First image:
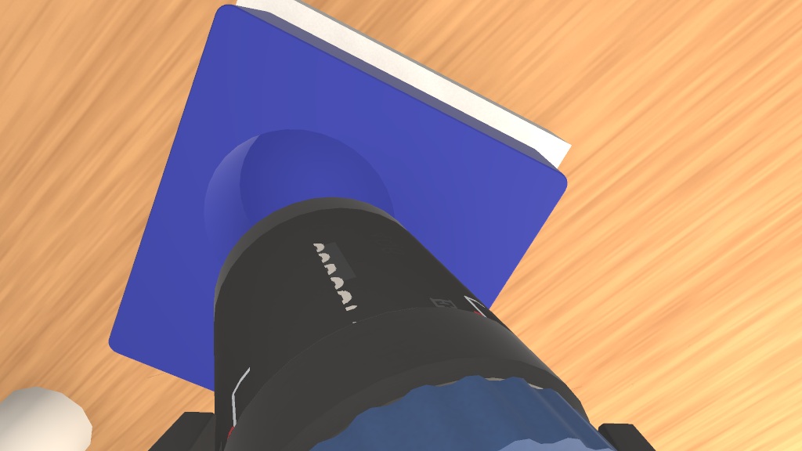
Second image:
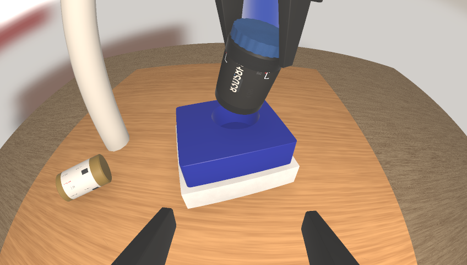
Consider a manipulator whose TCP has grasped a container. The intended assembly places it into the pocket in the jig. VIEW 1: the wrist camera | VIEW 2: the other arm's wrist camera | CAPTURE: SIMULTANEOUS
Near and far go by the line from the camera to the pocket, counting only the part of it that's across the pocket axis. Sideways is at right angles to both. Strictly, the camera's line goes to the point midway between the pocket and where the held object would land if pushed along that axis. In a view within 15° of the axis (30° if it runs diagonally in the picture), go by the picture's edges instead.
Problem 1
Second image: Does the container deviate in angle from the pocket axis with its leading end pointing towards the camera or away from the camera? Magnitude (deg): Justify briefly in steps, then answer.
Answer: If it were straight, the container would be seen about 62° from end-on
It's seen about 47° from end-on
Its tail end leans 62 - 47 = 15° towards the camera, so its leading end points away from the camera
=> away, 15°
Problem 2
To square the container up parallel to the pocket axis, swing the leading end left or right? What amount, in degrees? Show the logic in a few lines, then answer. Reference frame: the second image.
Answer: Leading end at (238, 96)
50 mm back along its center line: (250, 65)
If it were straight, that would be at (238, 59)
The difference has a component of 11.0 px right
At about 0.9 px/mm, that's 11.0 / 0.9 = 12.2 mm
Its tail end leans asin(12.2 / 50) = 14° that way, so its leading end points left
=> right, 14°
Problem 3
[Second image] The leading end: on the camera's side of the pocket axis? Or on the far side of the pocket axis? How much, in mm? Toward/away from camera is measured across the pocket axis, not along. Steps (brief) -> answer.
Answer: The second image: leading end at (238, 96), pocket at (235, 114)
The first image: leading end at (324, 294), pocket at (299, 225)
Let g be the gap along the axis, d the offset away from the second image's camera, and s the offset to the right in the second image
s ≈ 4.6 mm
In the second image it looks 22.3 mm out along the axis: 0.83 g + 0.56 d - 0.01 s = 22.3
In the first image it looks 16.9 mm across the axis (right is positive): -0.99 d + 0.16 s = 16.9
Solving: g = 37.9 mm, d = -16.3 mm
=> camera's side, 16.3 mm
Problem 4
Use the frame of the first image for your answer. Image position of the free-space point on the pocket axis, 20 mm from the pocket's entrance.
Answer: (286, 246)
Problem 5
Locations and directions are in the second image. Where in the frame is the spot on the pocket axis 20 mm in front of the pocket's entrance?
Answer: (235, 102)
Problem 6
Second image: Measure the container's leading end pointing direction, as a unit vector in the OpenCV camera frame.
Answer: [-0.24, 0.50, 0.83]
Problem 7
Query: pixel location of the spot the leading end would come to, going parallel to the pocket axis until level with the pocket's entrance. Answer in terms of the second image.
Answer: (238, 120)
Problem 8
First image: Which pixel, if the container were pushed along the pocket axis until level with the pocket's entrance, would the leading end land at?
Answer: (342, 245)
